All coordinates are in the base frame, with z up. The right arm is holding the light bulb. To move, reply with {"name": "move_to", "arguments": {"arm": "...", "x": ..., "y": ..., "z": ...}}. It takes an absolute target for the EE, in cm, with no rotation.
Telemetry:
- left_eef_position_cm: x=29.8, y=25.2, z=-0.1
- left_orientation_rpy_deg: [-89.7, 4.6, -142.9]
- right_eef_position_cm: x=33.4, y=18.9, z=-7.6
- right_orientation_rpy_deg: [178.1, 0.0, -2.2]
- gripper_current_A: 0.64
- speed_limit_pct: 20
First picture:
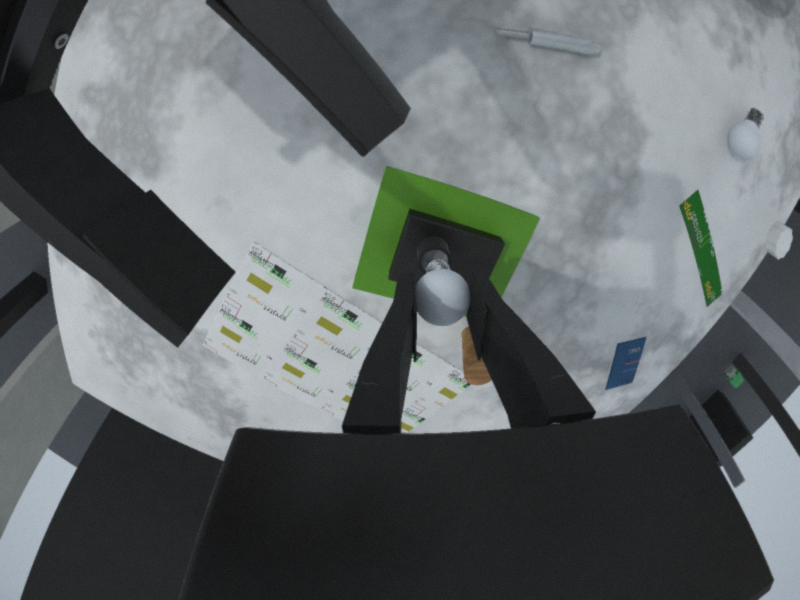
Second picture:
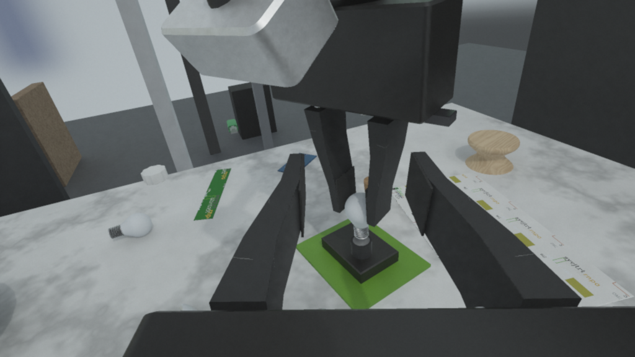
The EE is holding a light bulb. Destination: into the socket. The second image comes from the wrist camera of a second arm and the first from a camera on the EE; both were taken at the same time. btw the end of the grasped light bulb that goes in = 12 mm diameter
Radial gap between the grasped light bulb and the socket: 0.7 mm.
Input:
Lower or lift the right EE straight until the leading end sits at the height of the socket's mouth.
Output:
{"name": "move_to", "arguments": {"arm": "right", "x": 33.4, "y": 18.9, "z": -7.9}}
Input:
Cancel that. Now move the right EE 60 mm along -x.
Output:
{"name": "move_to", "arguments": {"arm": "right", "x": 27.4, "y": 18.9, "z": -7.6}}
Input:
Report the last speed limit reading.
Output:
20%
